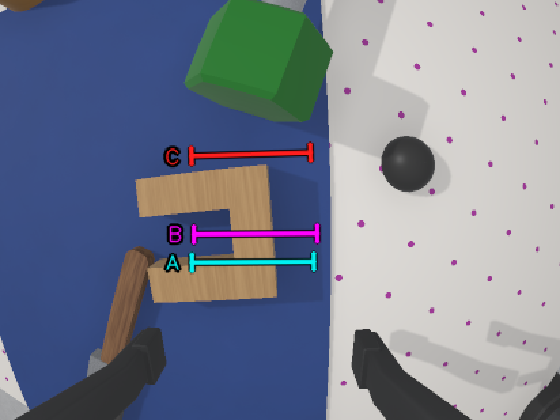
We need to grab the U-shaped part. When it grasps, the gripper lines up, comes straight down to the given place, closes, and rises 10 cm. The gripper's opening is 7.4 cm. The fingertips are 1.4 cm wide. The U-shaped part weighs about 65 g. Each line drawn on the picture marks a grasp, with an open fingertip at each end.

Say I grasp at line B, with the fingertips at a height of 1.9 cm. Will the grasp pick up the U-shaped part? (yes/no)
yes
